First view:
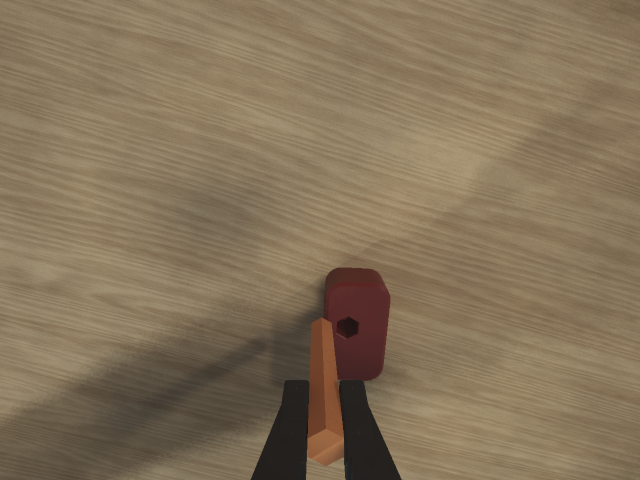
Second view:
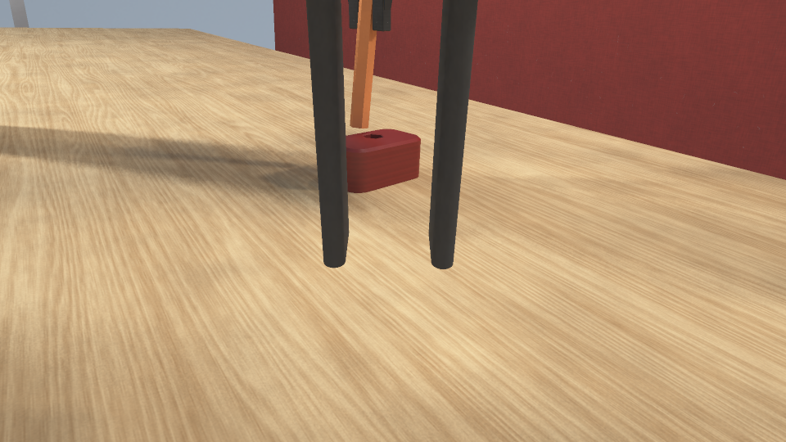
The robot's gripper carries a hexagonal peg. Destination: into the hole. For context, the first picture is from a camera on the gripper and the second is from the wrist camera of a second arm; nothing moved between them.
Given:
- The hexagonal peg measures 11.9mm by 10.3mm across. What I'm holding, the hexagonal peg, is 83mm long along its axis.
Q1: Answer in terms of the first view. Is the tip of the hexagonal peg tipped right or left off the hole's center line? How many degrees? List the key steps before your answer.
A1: Tip at (321, 328)
50 mm back along its center line: (323, 382)
If it were straight, that would be at (322, 393)
The difference has a component of 2.1 px right
At about 2.66 px/mm, that's 2.1 / 2.66 = 0.8 mm
Its tail end leans asin(0.8 / 50) = 1° that way, so its tip points left
Answer: 1° left
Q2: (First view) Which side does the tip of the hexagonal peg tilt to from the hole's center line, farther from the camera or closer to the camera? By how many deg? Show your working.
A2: If it were straight, the hexagonal peg would be seen about 28° from end-on
It's seen about 23° from end-on
Its tail end leans 28 - 23 = 5° closer to the camera, so its tip points farther from the camera
Answer: 5° farther
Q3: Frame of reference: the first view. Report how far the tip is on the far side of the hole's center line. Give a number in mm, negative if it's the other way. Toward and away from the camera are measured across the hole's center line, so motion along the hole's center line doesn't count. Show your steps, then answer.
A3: The first view: tip at (321, 328), hole at (347, 328)
The second view: tip at (359, 126), hole at (373, 135)
Let g be the gap along the axis, d the offset away from the first view's camera, and s the offset to the right in the first view
s ≈ -13.4 mm
In the first view it looks -1.8 mm out along the axis: 0.48 g + 0.88 d + 0.06 s = -1.8
In the second view it looks 5.2 mm out along the axis: 0.97 g - 0.18 d - 0.14 s = 5.2
Solving: g = 2.9 mm, d = -2.7 mm
Answer: -2.7
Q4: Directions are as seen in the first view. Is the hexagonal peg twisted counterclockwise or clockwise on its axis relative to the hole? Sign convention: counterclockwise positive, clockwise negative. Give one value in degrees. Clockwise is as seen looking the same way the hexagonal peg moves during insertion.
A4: 3
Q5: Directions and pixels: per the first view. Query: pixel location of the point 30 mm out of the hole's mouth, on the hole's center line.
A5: (352, 361)
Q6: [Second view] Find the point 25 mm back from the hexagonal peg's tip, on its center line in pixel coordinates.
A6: (362, 85)
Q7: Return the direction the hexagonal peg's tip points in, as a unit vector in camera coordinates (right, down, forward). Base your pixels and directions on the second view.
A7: [-0.10, 0.94, 0.31]
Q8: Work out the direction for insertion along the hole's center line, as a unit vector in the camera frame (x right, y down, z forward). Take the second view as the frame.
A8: [-0.04, 0.93, 0.37]
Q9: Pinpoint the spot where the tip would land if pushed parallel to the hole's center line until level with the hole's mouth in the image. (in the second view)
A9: (358, 131)
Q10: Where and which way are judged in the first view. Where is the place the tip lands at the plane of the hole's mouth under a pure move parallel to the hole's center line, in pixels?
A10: (321, 325)
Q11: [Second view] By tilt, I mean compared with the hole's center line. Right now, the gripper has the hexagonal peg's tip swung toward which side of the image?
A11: Left
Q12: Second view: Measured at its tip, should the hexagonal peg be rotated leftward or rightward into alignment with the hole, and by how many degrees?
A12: Rightward, 4°
